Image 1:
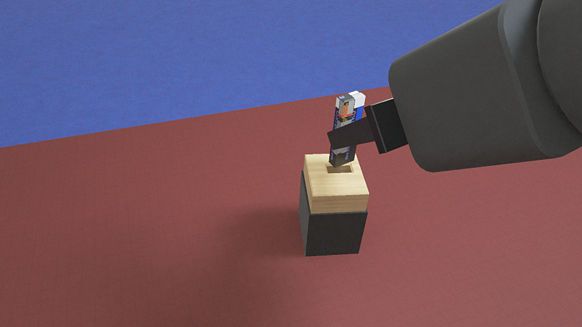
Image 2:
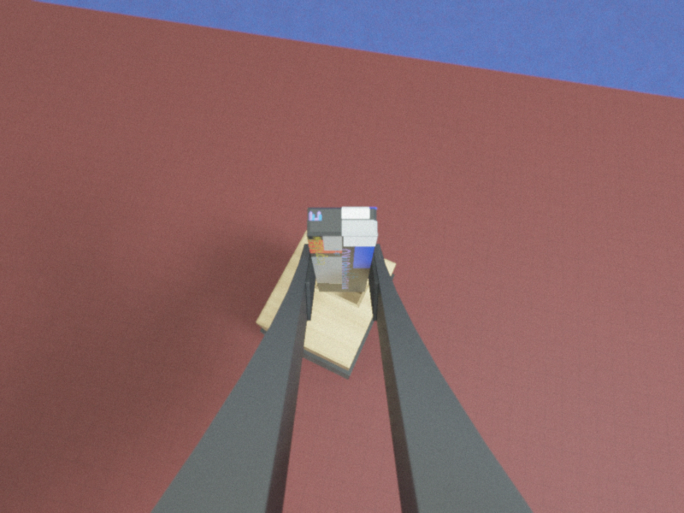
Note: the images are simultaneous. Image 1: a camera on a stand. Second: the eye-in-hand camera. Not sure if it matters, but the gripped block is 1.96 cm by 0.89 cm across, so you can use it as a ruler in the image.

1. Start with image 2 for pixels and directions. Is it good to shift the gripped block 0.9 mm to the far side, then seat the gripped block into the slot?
Not yet. Turn the gripped block 25 deg clockwise, as seen from its back end. Then make that move, and slide it straight in.

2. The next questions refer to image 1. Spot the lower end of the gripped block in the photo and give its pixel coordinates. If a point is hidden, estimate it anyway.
[341, 162]

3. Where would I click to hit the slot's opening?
[339, 168]

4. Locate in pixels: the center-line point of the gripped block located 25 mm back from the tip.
[344, 137]

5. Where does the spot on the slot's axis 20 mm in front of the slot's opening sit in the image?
[341, 149]

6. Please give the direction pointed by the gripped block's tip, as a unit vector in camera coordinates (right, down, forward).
[-0.04, 0.76, 0.65]

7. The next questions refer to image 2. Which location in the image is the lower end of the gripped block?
[342, 282]

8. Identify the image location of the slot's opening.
[340, 285]

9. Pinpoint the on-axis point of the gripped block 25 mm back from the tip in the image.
[342, 264]

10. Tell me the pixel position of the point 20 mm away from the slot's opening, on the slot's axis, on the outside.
[340, 271]

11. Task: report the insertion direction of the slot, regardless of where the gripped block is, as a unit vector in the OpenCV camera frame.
[0.00, 0.34, 0.94]

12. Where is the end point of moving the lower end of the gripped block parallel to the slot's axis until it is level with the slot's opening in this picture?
[342, 287]

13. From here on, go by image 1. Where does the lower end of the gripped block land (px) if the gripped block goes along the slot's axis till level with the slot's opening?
[340, 168]

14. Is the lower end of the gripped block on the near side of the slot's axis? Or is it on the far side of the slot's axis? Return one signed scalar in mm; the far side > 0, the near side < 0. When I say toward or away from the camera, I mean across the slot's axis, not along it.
-0.3

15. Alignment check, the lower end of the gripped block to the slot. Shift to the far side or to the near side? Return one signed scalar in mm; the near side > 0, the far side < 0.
-0.3
